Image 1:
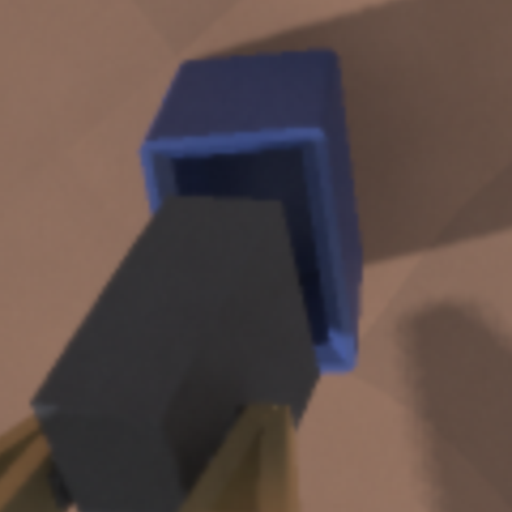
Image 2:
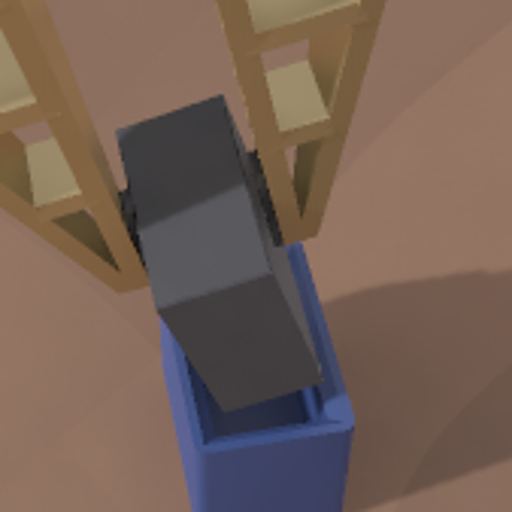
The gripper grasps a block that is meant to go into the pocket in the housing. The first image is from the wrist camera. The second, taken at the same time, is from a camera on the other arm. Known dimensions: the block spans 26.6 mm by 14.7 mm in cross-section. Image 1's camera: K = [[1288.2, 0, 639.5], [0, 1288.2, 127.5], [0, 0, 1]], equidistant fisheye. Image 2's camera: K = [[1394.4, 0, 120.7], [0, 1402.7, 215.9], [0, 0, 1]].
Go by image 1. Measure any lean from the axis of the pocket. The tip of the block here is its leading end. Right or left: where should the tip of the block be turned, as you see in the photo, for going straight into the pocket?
left
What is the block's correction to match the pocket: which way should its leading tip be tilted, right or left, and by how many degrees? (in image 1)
Left, 11 degrees
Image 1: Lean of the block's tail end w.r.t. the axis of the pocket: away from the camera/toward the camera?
away
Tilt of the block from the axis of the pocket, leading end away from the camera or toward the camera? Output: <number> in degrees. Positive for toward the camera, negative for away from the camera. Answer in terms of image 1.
13
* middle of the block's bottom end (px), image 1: (246,286)
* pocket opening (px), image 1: (250,262)
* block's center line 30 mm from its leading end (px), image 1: (153,463)
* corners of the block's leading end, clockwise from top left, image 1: (167,193), (282,199), (321,373), (215,363)
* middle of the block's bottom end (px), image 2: (252,315)
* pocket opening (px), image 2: (251,339)
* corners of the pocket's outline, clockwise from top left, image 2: (179,272), (283,256), (328,411), (215,430)
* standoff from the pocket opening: 0.0061 m
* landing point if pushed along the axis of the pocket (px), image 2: (251,339)
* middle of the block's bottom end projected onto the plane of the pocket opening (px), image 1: (251,262)
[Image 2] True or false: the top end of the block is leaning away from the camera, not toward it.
False
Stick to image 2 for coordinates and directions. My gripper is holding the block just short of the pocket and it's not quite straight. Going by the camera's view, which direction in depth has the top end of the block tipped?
Toward the camera
